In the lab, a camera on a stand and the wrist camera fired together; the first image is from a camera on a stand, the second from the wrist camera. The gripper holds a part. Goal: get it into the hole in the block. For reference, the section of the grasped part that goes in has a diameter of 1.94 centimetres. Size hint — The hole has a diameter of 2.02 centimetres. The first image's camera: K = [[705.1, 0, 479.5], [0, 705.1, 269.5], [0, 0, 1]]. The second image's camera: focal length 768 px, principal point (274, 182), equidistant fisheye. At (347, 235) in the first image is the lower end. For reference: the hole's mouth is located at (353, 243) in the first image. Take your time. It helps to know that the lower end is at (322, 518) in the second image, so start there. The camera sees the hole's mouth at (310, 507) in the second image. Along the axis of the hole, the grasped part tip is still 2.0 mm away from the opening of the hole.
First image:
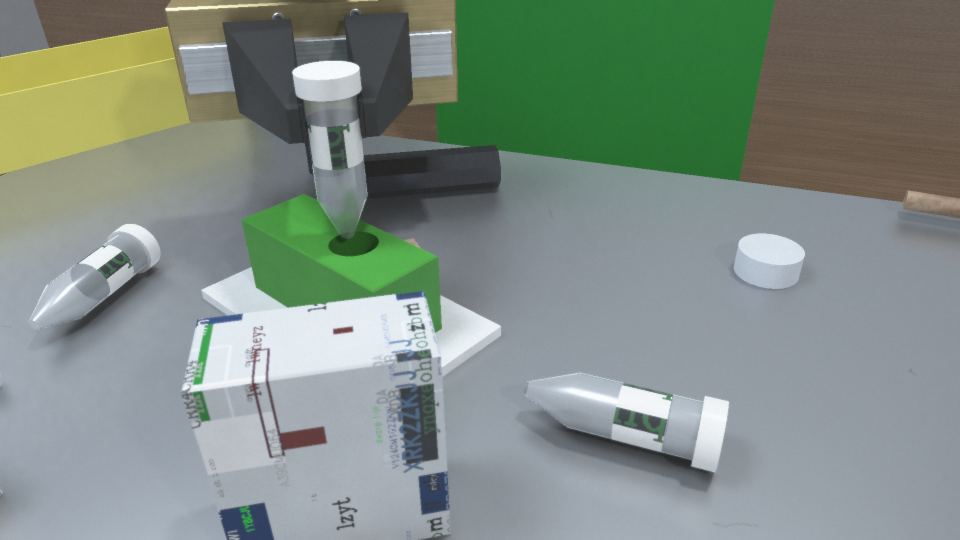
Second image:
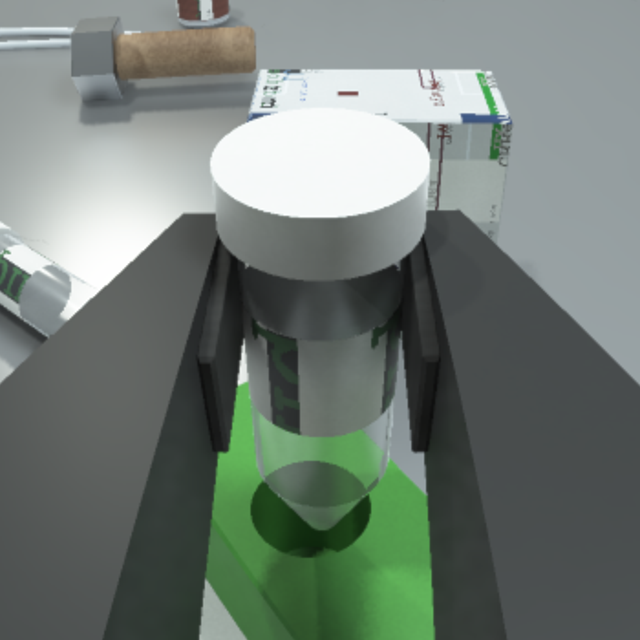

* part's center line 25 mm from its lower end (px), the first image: (340, 179)
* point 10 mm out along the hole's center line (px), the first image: (350, 221)
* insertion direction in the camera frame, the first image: [0.01, 0.85, 0.53]
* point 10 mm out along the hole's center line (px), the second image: (310, 472)
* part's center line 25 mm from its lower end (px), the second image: (322, 420)
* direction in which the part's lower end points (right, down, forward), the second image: [0.04, 0.85, 0.52]
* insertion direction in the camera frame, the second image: [0.04, 0.85, 0.52]
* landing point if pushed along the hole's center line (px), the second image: (322, 524)
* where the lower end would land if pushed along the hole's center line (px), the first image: (348, 239)
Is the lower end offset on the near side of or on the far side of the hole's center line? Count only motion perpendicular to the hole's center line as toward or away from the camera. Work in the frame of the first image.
far side
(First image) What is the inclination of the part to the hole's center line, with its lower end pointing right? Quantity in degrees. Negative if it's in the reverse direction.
0
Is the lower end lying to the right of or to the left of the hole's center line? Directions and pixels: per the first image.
left
